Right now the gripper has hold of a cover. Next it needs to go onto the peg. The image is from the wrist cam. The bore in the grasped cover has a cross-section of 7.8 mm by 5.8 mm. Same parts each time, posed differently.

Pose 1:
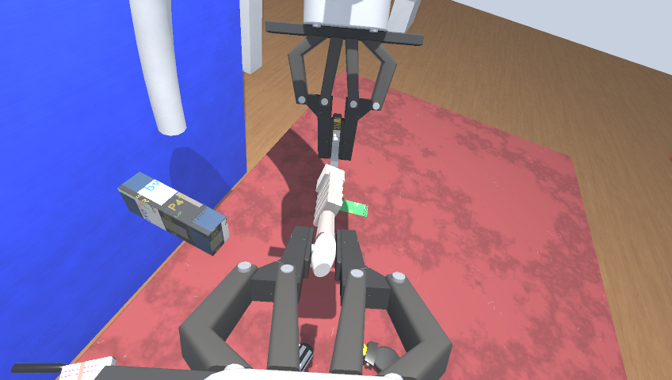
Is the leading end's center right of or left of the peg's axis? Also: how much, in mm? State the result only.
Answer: Left, 1.5 mm
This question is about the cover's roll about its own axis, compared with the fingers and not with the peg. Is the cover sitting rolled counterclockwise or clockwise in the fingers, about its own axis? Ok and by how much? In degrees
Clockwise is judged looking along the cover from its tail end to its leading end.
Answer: Clockwise, 20°
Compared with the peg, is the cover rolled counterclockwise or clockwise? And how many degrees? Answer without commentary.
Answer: Clockwise, 20°
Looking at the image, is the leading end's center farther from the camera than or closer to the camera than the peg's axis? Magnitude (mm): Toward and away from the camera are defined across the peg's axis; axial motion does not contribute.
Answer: Closer, 7.3 mm
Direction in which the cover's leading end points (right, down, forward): [0.04, -0.61, 0.79]

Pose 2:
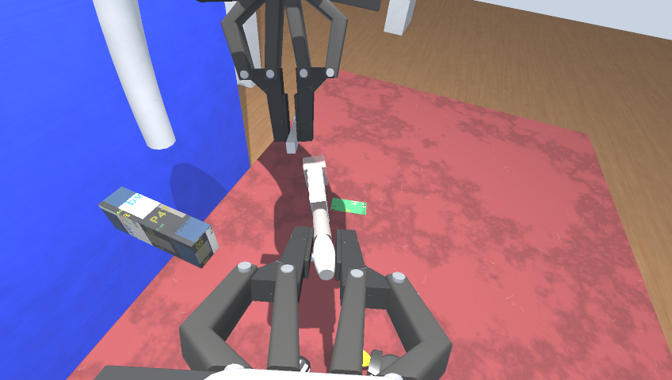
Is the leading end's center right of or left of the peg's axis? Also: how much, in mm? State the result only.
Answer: Right, 16.3 mm
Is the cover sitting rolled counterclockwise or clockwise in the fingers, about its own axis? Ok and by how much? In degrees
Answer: Counterclockwise, 8°
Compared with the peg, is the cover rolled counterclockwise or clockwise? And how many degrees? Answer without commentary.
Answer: Counterclockwise, 3°
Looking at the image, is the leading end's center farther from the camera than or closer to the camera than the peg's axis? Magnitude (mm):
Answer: Farther, 3.4 mm
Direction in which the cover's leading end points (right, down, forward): [-0.12, -0.73, 0.67]

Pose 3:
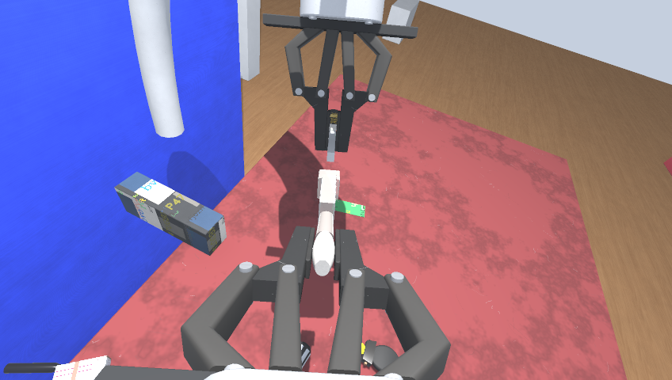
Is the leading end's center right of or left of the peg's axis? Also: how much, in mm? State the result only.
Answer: 0.0 mm
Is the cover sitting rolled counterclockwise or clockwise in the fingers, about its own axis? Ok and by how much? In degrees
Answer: 0°
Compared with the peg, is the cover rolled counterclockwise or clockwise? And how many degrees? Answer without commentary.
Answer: 0°
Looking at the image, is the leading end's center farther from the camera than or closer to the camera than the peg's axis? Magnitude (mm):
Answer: 0.0 mm
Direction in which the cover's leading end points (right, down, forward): [0.02, -0.56, 0.83]
